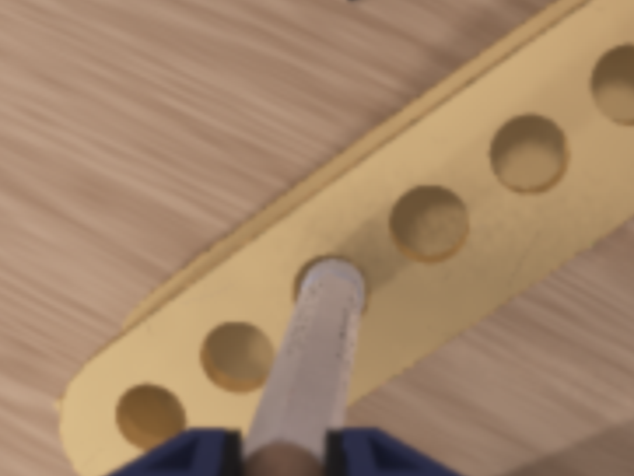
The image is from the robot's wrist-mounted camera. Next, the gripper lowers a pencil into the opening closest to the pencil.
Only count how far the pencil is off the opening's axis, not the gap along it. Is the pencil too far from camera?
No
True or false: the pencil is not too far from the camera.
True
